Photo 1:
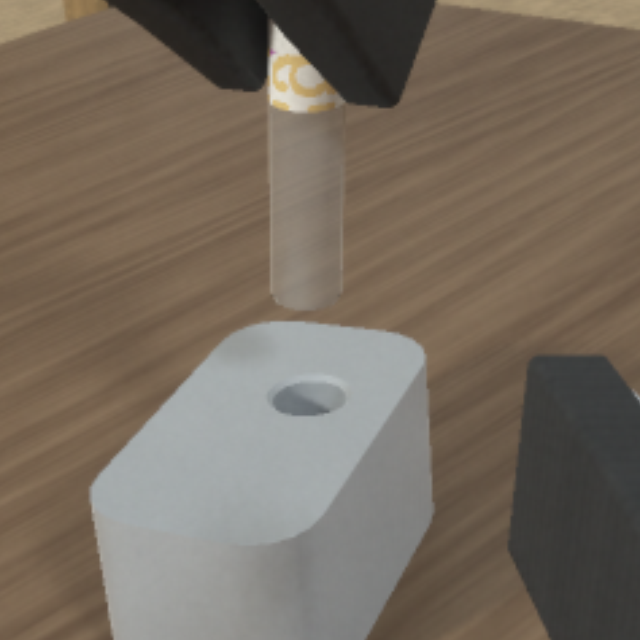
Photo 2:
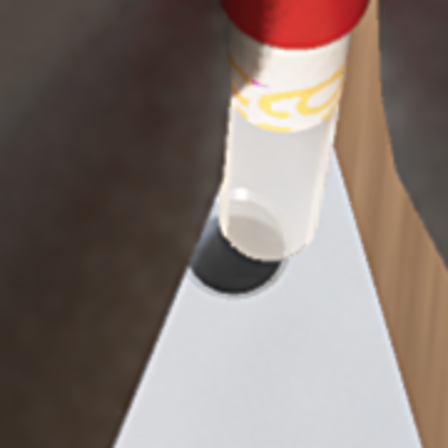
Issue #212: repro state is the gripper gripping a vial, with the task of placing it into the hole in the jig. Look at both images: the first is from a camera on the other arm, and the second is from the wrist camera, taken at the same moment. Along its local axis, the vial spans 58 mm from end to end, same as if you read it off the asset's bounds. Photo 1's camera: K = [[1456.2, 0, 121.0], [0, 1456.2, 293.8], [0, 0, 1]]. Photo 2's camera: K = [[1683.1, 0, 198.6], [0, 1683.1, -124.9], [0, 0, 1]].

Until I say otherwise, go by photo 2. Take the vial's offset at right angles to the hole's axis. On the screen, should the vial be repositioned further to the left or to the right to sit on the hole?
It should be repositioned further to the left.

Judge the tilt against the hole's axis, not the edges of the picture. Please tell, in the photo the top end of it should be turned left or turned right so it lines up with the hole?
left

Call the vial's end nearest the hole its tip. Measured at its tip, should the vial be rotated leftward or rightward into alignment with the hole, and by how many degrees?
Rightward, 5°

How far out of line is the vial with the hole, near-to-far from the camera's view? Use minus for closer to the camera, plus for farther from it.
-5.1 mm
